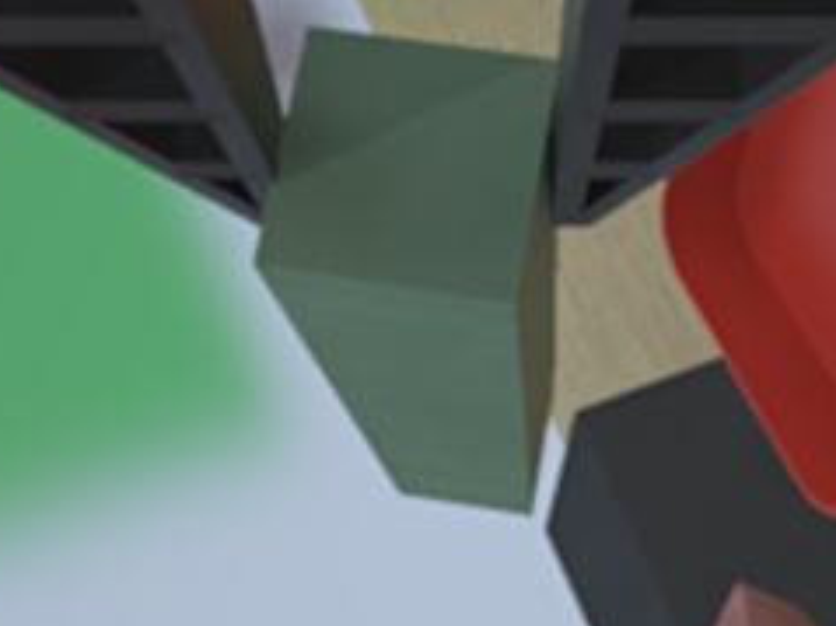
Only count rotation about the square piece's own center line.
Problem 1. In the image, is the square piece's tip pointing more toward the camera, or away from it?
away
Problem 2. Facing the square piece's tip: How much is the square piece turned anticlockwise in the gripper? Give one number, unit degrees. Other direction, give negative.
10
